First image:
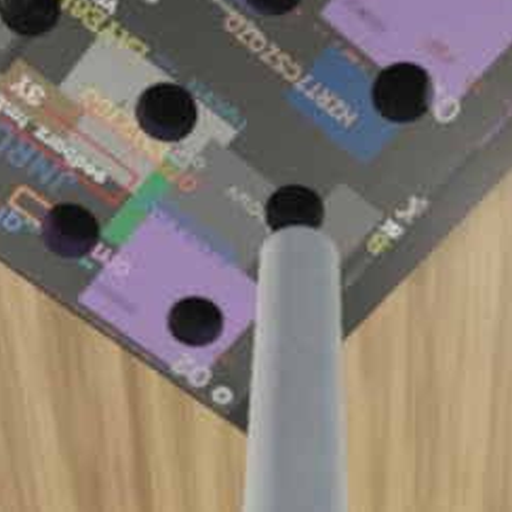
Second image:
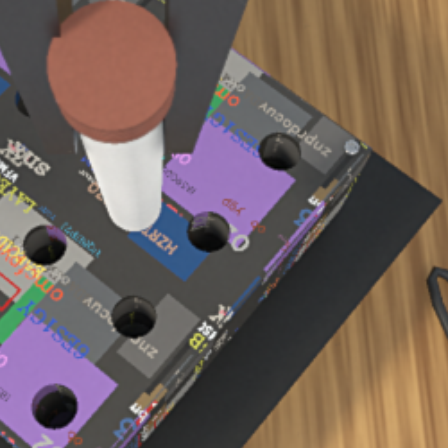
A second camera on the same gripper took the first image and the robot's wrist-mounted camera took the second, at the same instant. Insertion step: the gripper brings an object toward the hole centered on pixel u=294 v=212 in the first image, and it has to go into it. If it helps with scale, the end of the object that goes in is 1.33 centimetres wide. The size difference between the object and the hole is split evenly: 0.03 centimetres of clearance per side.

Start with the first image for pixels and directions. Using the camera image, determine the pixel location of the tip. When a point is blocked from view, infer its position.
[299, 253]
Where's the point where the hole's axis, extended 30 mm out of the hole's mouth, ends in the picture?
[294, 270]
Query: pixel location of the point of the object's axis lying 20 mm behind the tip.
[298, 337]
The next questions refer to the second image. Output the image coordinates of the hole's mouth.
[133, 316]
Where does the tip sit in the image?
[134, 205]
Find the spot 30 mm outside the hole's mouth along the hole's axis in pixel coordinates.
[132, 283]
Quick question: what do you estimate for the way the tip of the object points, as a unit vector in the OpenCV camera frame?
[0.02, -0.02, 1.00]
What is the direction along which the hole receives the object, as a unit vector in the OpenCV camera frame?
[0.00, 0.25, 0.97]
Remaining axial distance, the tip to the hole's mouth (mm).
50.9 mm
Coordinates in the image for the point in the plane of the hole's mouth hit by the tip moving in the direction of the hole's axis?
[136, 275]
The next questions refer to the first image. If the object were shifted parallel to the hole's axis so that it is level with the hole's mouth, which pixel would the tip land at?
[297, 156]
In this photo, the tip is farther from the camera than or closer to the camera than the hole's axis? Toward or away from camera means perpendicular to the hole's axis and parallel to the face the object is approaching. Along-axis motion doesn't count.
closer
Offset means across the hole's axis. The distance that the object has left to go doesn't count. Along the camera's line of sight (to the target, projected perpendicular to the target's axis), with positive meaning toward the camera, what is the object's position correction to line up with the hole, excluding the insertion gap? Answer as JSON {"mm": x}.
{"mm": -13.4}
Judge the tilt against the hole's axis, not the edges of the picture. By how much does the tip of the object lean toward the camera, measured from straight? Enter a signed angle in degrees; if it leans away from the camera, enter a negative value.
15°
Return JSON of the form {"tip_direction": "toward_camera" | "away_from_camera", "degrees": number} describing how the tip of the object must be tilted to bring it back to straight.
{"tip_direction": "away_from_camera", "degrees": 15}
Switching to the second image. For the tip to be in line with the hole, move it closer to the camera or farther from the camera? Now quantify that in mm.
13.4 mm closer
